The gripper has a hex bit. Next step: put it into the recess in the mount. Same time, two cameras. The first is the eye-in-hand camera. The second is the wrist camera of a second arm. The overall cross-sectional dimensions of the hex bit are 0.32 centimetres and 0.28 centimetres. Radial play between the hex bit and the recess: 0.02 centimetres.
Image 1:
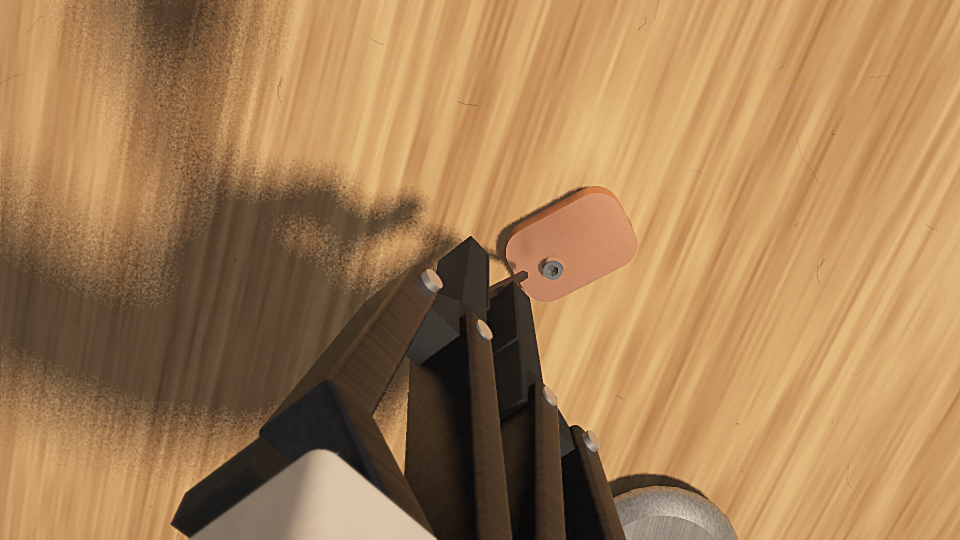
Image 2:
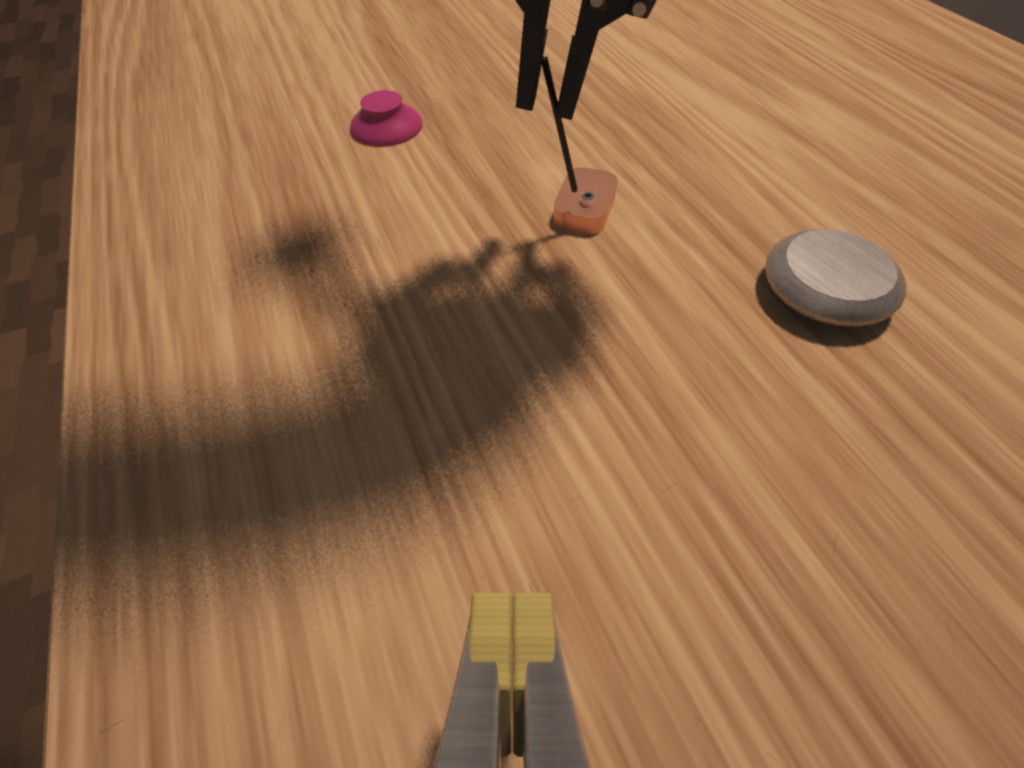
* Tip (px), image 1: (523, 275)
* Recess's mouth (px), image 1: (552, 271)
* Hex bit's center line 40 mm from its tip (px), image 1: (498, 288)
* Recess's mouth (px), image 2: (588, 195)
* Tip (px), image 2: (574, 190)
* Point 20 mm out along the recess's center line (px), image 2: (591, 157)
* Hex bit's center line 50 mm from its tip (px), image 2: (549, 83)
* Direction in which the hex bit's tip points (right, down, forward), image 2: [0.28, 0.64, 0.71]
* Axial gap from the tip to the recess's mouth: 6.4 mm
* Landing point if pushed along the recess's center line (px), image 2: (574, 202)
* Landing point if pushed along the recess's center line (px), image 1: (524, 268)
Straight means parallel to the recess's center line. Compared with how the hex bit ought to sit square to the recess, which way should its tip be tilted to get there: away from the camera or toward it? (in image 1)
Toward it
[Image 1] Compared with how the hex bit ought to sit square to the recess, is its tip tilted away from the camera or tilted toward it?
Away from the camera
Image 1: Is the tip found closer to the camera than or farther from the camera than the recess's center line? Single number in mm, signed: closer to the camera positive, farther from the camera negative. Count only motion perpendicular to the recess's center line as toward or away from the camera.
0.2
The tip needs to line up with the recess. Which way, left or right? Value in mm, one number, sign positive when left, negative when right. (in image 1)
-9.0
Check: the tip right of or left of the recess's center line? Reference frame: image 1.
Left
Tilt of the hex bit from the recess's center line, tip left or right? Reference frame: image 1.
Right
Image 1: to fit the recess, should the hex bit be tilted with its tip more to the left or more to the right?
left
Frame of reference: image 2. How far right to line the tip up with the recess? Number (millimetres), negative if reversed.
6.4
